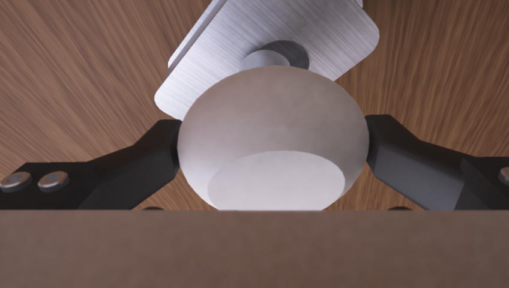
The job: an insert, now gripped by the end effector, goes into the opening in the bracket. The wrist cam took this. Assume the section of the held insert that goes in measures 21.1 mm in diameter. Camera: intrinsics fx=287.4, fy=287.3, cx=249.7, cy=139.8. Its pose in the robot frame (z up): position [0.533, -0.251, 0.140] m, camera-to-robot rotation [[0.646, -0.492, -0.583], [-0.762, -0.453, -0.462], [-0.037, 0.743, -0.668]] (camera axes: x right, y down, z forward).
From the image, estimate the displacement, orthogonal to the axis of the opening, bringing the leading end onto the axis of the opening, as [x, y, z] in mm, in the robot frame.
[5.3, -4.4, 0.0]

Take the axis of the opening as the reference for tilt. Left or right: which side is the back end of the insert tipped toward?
Right

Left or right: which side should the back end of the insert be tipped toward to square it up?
Left

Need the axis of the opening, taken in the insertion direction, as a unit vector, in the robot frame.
[0.00, 0.00, -1.00]

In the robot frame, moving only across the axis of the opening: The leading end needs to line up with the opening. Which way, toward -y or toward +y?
-y

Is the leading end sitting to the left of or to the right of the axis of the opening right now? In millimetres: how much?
left, 6.8 mm

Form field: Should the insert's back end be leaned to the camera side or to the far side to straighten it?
The back end should be leaned 2° to the camera side.

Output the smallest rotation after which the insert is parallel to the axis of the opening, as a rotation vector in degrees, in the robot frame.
[-4, -1, 0]

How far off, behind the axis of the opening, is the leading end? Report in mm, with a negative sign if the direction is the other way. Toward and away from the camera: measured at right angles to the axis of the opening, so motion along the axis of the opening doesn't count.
0.6
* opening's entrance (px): (281, 67)
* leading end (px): (263, 71)
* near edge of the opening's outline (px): (281, 41)
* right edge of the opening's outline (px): (309, 66)
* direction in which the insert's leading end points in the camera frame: [-0.03, -0.76, 0.65]
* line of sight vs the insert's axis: 36°
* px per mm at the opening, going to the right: 2.6
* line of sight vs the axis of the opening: 34°

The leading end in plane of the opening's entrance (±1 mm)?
yes
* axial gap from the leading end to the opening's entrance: 0.8 mm
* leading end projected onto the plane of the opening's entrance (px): (263, 69)
